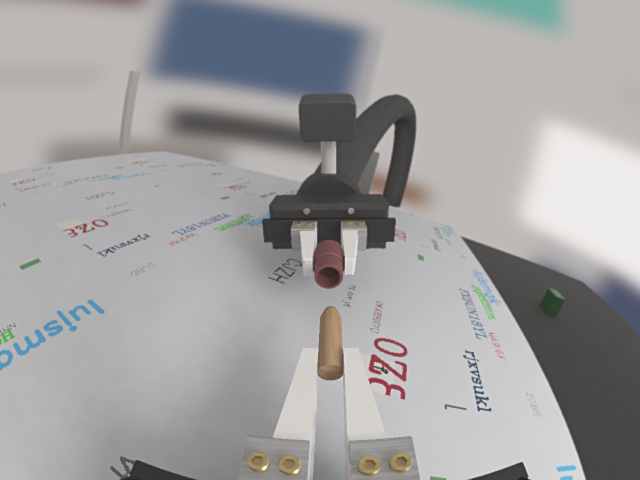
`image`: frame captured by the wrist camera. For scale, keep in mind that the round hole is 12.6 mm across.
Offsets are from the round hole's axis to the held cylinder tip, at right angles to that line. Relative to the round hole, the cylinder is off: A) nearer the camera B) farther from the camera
B
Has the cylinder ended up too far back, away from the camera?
Yes
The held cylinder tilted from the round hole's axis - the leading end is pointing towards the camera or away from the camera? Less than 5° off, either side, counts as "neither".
neither
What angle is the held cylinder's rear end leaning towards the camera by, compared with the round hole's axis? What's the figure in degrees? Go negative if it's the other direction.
0
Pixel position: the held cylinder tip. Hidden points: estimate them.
x=330, y=310
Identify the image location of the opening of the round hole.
x=328, y=277
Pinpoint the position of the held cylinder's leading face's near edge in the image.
x=330, y=305
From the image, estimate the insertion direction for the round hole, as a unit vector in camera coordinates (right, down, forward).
[0.03, -0.40, 0.92]
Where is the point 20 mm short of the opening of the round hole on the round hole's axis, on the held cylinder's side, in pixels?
x=328, y=298
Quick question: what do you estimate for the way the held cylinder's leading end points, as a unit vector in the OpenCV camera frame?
[0.03, -0.40, 0.92]
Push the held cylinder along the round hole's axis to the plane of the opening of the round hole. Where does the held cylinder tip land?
x=330, y=281
